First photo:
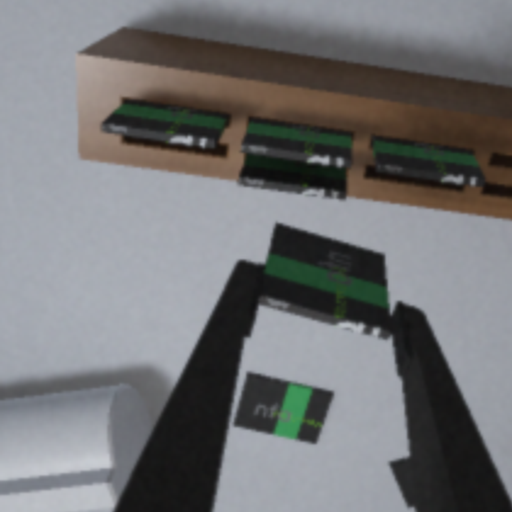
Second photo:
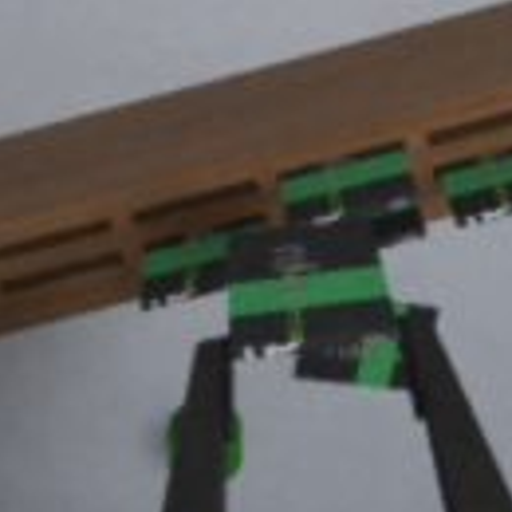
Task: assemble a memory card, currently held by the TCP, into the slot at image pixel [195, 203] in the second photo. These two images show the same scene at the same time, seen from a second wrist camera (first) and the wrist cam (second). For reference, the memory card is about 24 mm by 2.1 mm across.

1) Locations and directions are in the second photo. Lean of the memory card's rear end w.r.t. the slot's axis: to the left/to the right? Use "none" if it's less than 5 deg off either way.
none
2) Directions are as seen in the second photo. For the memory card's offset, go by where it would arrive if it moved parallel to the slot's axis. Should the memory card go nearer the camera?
No
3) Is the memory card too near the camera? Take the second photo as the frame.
Yes
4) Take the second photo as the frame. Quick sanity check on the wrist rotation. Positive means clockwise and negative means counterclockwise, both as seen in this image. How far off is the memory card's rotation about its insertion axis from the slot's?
9°
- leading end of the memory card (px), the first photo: [329, 242]
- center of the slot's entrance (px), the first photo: [415, 178]
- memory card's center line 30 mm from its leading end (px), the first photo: [324, 312]
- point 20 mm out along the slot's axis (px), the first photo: [424, 208]
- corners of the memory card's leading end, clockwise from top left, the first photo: [275, 221], [384, 253], [381, 262], [273, 230]
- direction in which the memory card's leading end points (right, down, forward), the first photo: [0.02, -0.50, 0.87]
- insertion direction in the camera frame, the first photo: [0.00, -0.50, 0.87]
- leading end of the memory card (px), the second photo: [297, 230]
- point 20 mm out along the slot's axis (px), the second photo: [192, 258]
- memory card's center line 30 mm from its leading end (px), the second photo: [314, 336]
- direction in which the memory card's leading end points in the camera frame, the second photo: [-0.08, -0.34, 0.94]
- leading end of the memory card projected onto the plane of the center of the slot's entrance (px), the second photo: [287, 147]
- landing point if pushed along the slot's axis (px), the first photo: [330, 191]
